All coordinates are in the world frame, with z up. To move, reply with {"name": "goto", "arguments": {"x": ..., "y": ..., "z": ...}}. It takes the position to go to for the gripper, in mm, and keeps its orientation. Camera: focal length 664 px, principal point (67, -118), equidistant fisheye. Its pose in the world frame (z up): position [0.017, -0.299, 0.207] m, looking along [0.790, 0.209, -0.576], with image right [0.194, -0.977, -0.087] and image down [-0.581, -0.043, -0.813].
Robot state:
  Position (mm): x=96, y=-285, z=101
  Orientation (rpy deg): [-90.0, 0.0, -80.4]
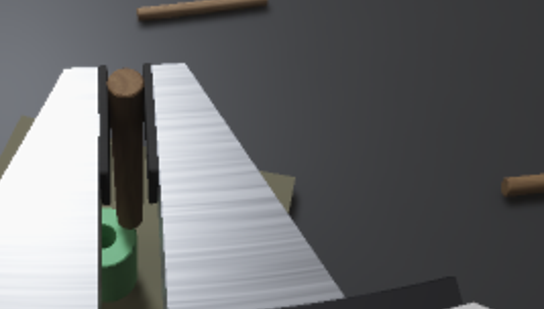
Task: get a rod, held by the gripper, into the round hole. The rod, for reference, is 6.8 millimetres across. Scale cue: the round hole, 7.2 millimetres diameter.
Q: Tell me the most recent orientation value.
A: [-90.0, 0.0, -80.4]

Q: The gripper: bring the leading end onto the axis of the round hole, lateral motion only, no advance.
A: {"name": "goto", "arguments": {"x": 91, "y": -279, "z": 101}}

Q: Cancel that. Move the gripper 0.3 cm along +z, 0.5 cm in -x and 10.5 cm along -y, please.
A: {"name": "goto", "arguments": {"x": 91, "y": -390, "z": 104}}
